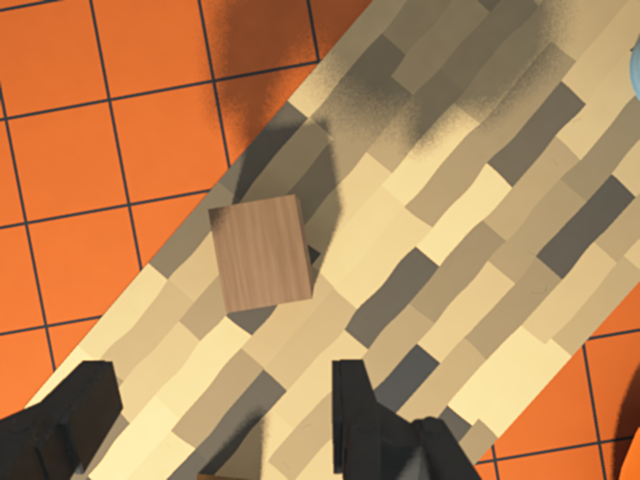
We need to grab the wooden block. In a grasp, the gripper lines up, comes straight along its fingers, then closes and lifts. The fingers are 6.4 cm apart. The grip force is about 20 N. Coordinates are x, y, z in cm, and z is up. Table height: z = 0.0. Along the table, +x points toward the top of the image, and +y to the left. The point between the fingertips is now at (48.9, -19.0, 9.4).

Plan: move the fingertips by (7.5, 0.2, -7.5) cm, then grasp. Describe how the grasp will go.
A finger catches its edge, and pushes it aside.

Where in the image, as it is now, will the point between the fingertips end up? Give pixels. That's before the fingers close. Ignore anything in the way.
(258, 169)

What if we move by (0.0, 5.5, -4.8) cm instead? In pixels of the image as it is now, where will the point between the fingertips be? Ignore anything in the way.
(121, 340)

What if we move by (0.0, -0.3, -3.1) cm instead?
(253, 352)
